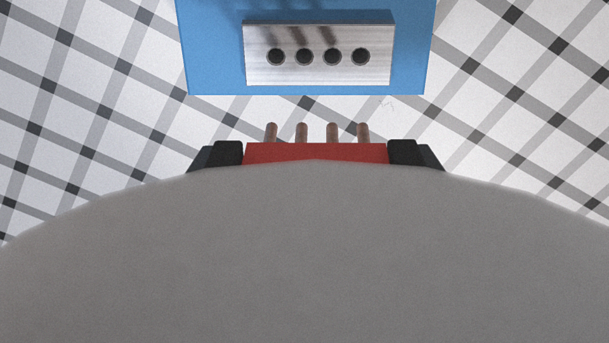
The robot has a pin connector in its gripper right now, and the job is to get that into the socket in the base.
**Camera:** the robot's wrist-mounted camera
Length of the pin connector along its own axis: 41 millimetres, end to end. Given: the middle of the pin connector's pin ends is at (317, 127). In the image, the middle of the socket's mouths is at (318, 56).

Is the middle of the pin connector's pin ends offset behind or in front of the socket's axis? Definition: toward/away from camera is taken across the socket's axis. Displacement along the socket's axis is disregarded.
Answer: behind
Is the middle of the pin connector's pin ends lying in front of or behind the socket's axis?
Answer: behind
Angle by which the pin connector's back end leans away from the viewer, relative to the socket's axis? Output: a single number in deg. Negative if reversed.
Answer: 1
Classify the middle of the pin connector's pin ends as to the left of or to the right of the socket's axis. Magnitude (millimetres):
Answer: 0.6 mm left
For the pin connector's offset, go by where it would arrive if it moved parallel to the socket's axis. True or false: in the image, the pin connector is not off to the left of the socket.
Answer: False
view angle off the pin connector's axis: 31°
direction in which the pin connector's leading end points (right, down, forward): [0.04, -0.58, 0.81]
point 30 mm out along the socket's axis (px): (319, 106)
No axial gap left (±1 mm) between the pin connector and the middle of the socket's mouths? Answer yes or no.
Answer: no
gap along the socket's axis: 19.7 mm
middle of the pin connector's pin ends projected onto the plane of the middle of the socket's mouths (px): (316, 94)
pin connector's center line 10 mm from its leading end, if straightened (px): (317, 147)
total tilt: 2°
